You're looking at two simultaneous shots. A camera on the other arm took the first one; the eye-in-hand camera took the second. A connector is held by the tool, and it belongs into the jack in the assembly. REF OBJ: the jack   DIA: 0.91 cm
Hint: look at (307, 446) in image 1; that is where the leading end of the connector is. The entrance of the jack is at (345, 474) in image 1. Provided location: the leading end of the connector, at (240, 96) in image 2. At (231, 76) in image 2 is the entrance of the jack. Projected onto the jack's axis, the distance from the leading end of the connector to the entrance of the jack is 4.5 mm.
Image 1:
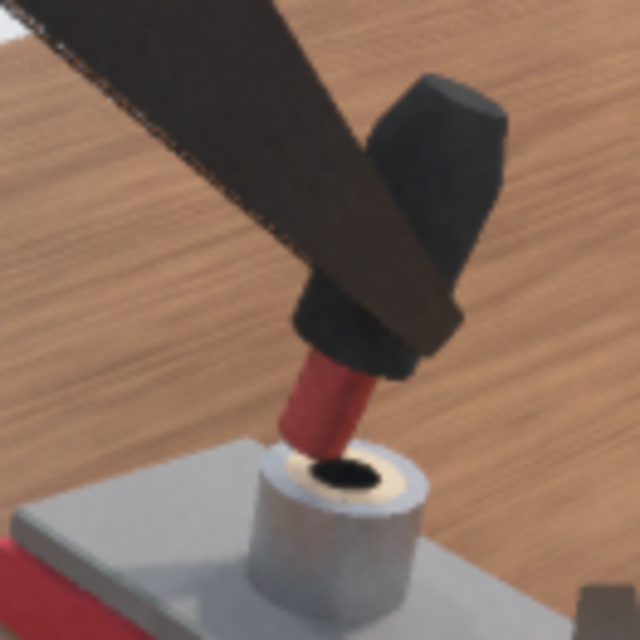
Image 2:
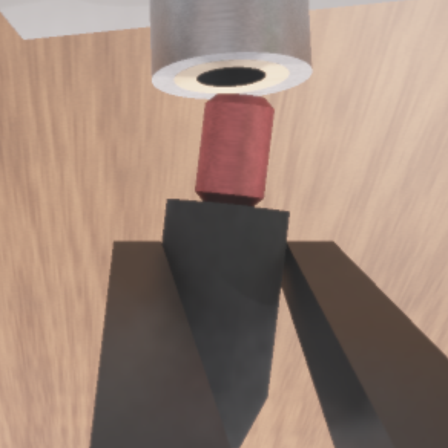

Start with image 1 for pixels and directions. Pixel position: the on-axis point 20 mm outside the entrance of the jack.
(372, 321)
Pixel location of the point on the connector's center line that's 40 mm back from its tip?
(447, 135)
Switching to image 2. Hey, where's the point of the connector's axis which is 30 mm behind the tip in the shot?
(213, 329)
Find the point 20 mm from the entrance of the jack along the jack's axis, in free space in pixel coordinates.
(236, 224)
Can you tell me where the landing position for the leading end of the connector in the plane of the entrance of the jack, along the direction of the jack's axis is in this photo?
(239, 62)
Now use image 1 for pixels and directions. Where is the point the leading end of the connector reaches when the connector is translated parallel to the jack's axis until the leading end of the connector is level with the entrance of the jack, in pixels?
(302, 479)
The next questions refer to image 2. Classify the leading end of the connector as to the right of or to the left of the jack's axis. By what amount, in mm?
Right, 1.1 mm
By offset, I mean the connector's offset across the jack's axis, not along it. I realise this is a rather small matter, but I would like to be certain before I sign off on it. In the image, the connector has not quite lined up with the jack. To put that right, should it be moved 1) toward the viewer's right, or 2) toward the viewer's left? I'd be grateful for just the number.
2
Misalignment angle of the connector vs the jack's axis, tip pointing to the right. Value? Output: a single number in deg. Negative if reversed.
9
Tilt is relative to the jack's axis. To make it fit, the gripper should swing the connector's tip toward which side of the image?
Left
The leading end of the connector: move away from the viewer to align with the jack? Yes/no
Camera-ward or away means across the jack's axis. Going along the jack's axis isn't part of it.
Yes
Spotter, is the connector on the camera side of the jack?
Yes
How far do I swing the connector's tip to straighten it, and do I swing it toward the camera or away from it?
11°, away from the camera
